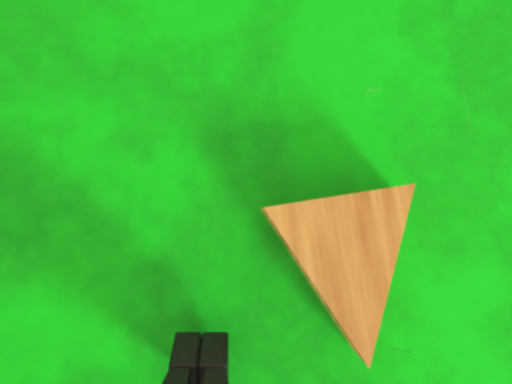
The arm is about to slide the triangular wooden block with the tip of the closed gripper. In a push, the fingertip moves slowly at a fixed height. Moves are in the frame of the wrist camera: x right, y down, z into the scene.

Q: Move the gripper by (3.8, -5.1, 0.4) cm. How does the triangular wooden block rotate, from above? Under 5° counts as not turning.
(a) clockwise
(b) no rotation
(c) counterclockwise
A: a
